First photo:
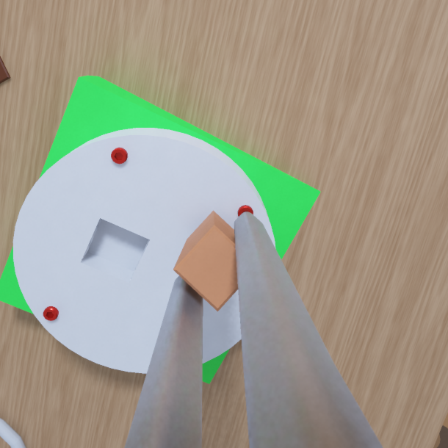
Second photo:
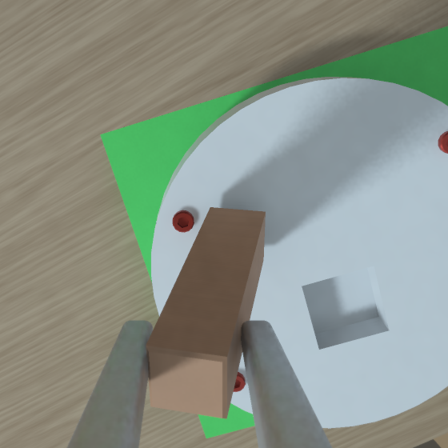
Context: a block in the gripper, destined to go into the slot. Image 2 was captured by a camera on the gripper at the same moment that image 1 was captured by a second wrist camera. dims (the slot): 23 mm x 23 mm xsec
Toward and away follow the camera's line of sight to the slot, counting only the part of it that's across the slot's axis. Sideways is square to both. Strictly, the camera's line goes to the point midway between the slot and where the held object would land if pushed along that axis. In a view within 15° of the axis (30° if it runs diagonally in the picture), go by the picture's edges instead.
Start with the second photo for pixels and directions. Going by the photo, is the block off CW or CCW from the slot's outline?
It's off 17° CW.
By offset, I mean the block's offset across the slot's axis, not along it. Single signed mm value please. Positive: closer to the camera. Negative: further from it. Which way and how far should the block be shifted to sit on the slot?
-39
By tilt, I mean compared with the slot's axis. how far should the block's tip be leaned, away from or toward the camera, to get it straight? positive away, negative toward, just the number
+5°
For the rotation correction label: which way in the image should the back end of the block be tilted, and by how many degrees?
Right, 17°
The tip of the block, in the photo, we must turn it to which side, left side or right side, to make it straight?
left
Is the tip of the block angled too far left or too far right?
Too far right
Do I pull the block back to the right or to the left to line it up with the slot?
right
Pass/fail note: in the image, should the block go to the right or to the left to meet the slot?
To the right
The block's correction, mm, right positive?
19 mm
